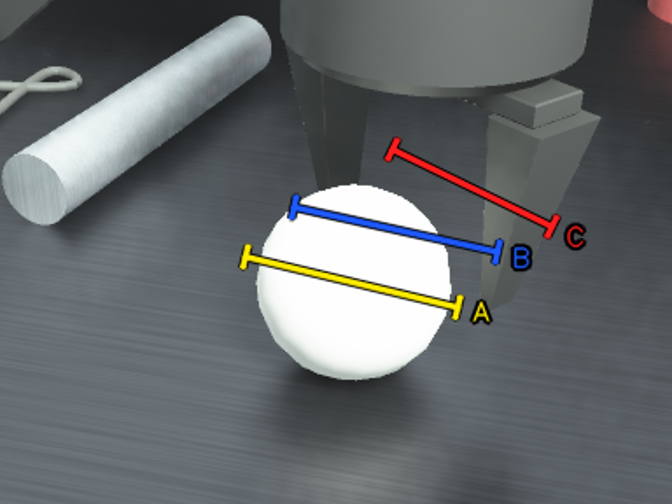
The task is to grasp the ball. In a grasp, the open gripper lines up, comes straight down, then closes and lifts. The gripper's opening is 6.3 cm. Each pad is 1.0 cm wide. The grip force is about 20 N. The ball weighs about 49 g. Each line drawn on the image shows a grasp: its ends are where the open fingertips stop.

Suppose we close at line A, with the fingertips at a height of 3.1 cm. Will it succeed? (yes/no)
yes
